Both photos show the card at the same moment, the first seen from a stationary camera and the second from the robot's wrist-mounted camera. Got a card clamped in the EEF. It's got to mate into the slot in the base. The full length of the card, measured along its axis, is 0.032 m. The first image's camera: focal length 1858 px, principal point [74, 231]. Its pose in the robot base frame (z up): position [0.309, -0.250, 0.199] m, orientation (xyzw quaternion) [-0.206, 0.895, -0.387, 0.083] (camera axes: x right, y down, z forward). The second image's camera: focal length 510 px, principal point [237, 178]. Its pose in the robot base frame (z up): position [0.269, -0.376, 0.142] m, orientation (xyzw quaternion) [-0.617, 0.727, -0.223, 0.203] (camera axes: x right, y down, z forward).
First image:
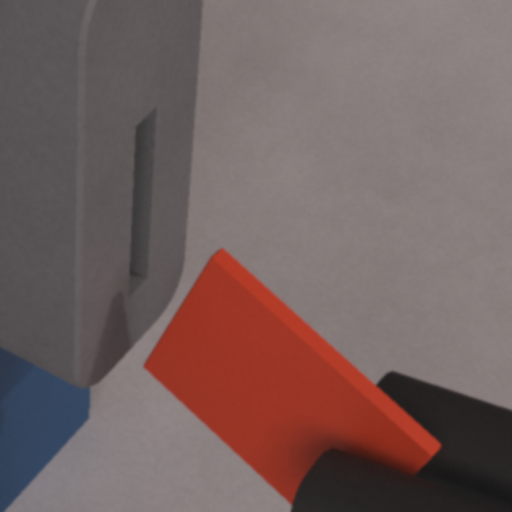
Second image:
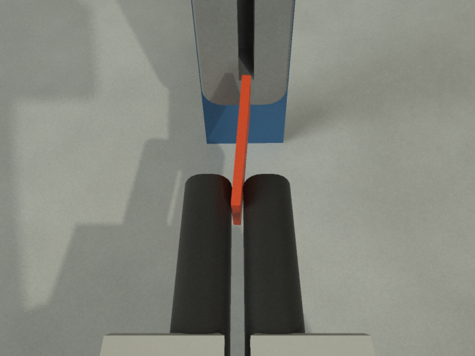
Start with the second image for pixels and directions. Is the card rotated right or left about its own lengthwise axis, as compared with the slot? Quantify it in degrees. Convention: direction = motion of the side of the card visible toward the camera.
Right, 1°
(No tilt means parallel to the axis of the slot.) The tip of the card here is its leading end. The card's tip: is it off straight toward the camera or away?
Toward, by 19°.
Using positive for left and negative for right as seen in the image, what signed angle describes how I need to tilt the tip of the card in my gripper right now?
5°
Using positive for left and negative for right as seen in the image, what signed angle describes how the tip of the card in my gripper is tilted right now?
-5°
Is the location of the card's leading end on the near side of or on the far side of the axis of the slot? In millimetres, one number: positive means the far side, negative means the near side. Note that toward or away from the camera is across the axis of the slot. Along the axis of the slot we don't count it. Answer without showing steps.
+12.9
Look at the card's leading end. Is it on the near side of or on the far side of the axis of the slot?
Far side
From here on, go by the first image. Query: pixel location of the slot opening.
[142, 205]
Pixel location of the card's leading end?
[180, 308]
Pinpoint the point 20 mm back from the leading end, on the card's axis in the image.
[309, 427]
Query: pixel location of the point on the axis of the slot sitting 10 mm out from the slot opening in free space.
[218, 241]
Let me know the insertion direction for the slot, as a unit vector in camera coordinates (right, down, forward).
[-0.82, -0.40, 0.41]
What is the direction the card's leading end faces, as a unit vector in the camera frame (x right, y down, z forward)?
[-0.72, -0.66, 0.21]
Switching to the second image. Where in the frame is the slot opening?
[246, 41]
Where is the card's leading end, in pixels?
[246, 95]
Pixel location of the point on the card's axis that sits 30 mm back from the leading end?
[237, 208]
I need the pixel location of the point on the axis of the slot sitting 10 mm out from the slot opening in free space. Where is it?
[246, 69]
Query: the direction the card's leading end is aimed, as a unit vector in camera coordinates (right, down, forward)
[0.08, -0.96, 0.27]
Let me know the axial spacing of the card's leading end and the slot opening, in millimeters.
5.9 mm
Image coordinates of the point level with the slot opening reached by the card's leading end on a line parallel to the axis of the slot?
[246, 80]
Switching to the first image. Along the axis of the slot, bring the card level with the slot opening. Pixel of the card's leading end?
[137, 288]
